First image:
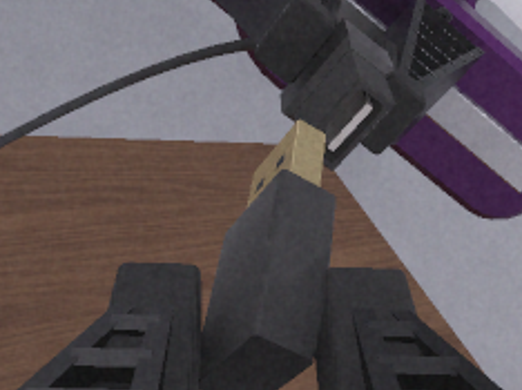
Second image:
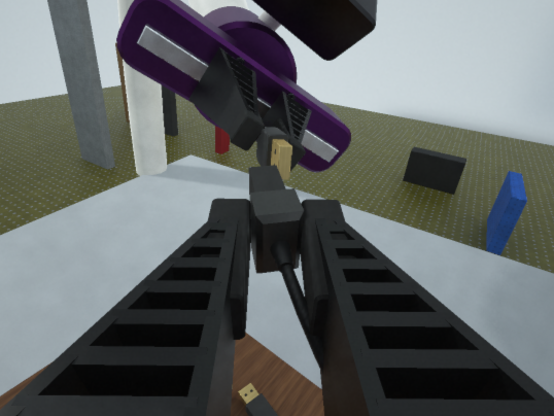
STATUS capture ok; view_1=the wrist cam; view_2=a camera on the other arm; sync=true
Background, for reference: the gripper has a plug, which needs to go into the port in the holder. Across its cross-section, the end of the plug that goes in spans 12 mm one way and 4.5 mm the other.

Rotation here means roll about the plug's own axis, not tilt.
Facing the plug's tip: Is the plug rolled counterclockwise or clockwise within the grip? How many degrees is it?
Counterclockwise, 28°
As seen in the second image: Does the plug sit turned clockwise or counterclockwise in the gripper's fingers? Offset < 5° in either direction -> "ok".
Counterclockwise
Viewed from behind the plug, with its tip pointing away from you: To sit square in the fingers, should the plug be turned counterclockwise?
Yes
